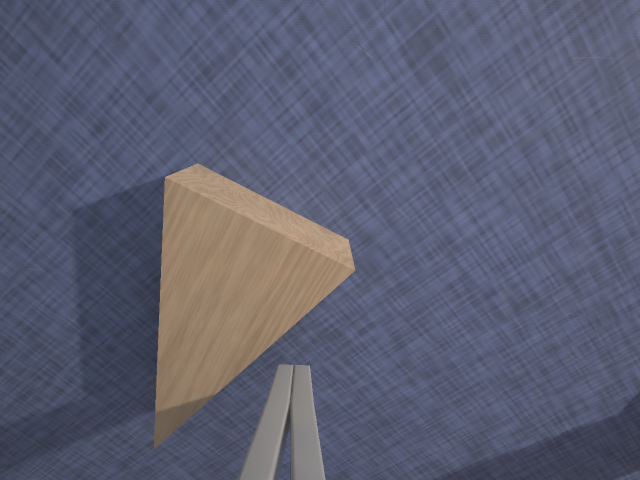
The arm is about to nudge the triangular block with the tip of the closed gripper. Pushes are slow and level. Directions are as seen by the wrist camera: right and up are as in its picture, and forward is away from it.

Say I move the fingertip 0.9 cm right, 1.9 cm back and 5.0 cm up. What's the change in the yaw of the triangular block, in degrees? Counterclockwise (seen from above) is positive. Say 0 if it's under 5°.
17

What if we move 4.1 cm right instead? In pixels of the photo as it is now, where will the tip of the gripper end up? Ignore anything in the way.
(389, 377)

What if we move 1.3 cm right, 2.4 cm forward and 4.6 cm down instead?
(323, 449)

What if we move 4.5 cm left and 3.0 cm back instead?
(155, 415)

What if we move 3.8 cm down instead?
(293, 466)
